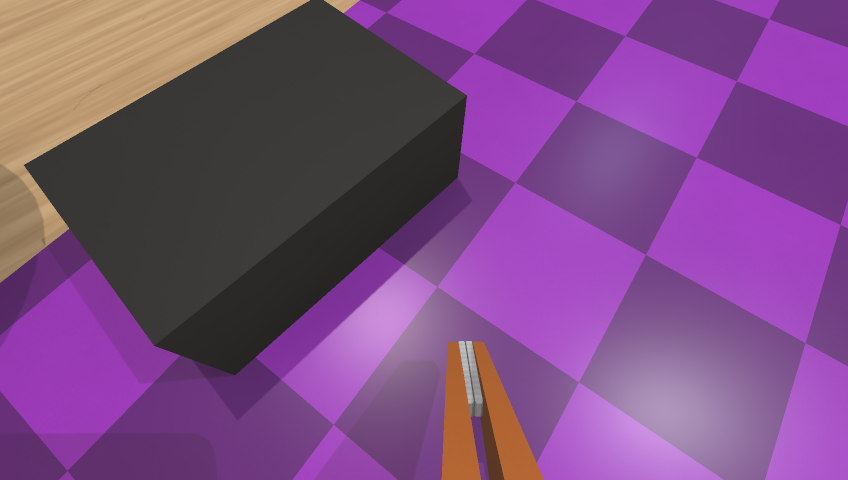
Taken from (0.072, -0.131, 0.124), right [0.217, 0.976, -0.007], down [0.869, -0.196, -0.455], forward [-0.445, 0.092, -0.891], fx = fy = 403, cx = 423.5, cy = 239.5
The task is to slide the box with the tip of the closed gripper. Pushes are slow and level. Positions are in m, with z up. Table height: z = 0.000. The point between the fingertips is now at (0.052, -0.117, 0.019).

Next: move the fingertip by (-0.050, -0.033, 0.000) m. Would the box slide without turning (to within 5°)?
Yes.

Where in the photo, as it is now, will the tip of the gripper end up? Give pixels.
(319, 210)
